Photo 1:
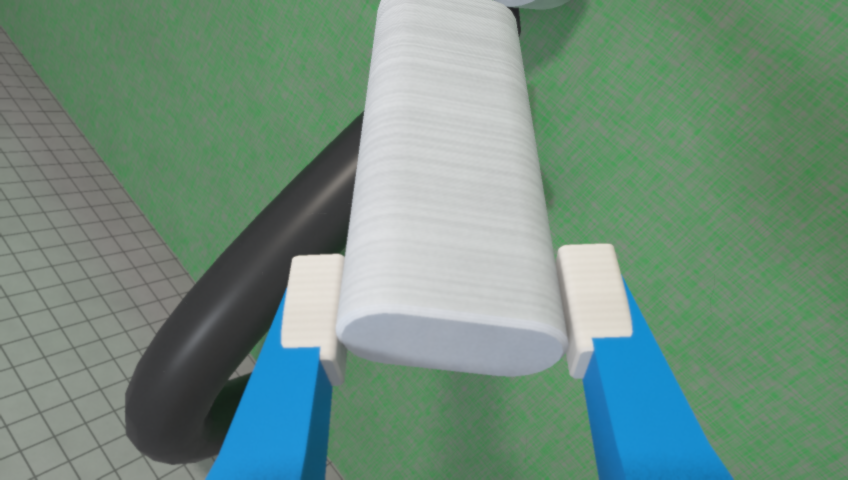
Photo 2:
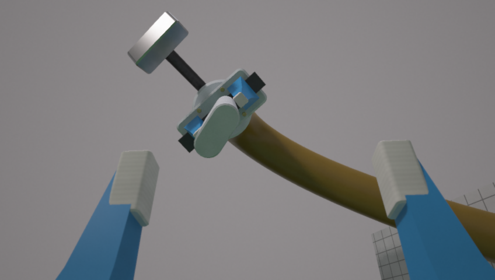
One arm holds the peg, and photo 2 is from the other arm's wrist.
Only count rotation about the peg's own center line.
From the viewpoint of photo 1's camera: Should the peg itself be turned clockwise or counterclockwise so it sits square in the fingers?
Counterclockwise
